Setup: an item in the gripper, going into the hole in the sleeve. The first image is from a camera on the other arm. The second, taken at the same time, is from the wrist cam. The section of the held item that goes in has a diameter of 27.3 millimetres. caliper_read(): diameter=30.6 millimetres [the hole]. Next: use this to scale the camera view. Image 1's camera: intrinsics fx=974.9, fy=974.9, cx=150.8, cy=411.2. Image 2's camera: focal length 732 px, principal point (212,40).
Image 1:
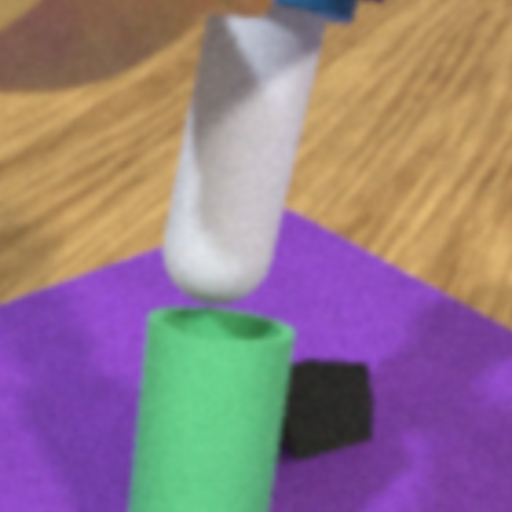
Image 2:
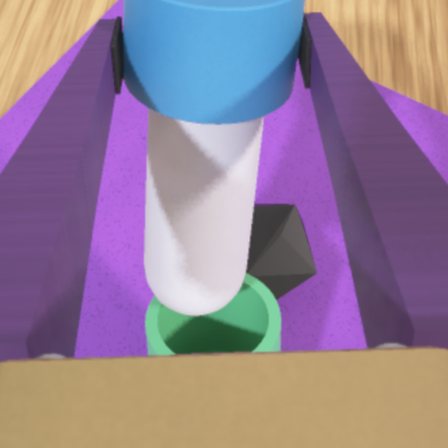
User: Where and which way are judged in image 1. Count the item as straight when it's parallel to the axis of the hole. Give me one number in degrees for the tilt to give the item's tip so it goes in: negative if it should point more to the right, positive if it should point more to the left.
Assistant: -5°
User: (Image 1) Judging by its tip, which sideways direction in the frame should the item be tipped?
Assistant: Right
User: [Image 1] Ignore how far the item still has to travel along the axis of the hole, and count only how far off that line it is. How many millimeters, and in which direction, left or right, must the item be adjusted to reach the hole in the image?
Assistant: 4.4 mm, right
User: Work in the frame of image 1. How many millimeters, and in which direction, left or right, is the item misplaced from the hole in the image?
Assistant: 4.4 mm, left
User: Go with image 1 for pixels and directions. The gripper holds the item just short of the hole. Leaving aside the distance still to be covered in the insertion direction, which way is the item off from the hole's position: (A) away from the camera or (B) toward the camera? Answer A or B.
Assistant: A
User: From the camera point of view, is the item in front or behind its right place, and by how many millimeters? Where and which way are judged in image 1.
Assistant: Behind, 4.4 mm
